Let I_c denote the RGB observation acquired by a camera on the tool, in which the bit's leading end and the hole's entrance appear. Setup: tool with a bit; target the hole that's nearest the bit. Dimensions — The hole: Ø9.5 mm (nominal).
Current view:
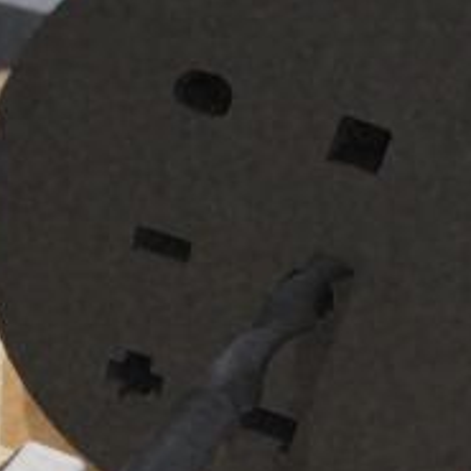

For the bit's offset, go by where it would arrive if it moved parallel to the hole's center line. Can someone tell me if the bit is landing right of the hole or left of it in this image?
It's landing right of it.

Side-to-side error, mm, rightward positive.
5.4 mm

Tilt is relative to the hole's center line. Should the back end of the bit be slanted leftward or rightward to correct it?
It should be slanted rightward.

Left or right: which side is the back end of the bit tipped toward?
Left

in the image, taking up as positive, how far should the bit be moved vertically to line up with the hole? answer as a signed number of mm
-5.5 mm

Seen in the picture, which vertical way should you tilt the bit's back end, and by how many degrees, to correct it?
Up, 3.3°

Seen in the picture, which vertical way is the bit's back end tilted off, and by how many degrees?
Down, 3.3°

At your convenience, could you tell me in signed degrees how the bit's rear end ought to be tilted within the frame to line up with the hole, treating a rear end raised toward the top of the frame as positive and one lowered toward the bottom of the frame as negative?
+3.3°
